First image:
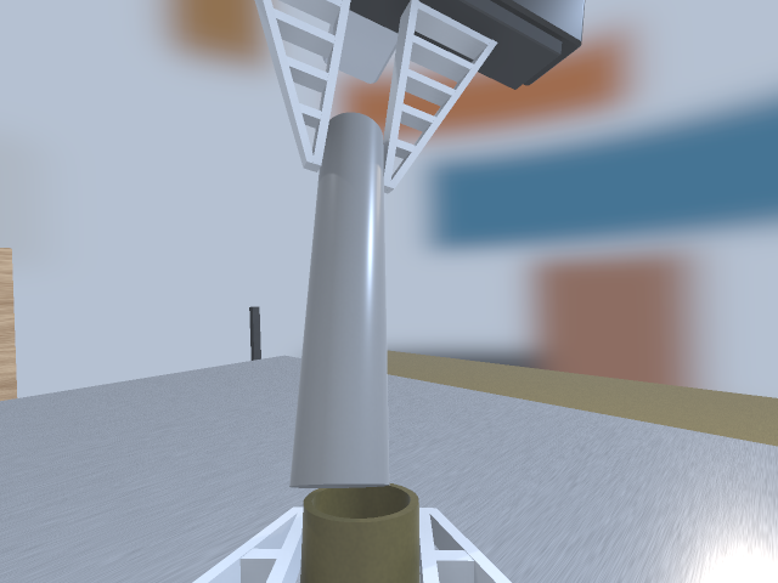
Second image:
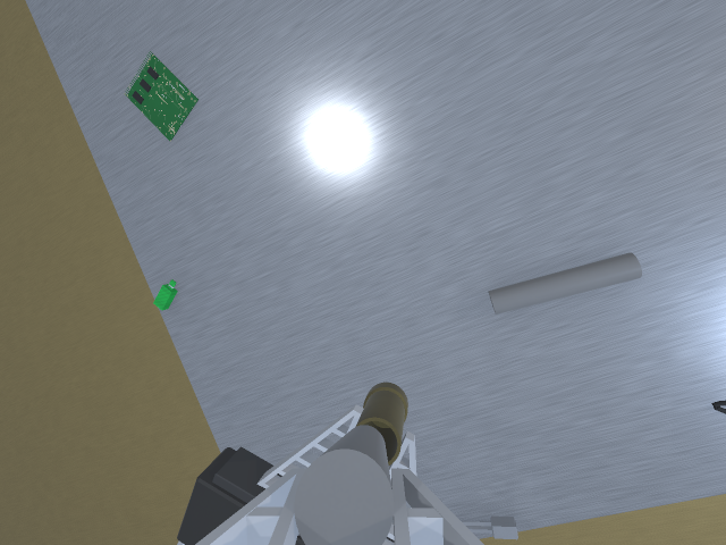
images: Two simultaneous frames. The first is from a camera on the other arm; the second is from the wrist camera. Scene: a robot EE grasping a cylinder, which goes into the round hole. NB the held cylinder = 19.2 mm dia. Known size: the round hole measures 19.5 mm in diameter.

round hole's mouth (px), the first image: (361, 498)
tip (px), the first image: (340, 486)
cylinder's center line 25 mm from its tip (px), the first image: (344, 361)
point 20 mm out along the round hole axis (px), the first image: (363, 395)
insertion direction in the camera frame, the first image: [0.00, 0.99, -0.17]
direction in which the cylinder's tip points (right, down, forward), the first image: [0.02, 0.87, -0.48]
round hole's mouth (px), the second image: (375, 442)
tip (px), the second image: (364, 448)
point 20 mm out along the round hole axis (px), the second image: (369, 464)
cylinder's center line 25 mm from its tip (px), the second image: (361, 455)
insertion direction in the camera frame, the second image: [0.15, 0.04, 0.99]
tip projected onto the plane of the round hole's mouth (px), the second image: (365, 445)
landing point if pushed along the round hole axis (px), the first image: (339, 504)

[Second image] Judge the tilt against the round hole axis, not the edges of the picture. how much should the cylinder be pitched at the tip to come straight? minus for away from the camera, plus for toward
+19°

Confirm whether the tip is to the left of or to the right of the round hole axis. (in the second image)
left

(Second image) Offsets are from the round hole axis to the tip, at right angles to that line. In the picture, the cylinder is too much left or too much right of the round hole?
Too much left

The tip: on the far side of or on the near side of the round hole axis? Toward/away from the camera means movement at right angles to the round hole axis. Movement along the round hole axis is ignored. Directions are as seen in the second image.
far side

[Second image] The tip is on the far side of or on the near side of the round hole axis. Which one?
far side

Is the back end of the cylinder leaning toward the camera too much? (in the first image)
No

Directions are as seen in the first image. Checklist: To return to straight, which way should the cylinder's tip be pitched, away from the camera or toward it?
The tip should be pitched 19° away from the camera.
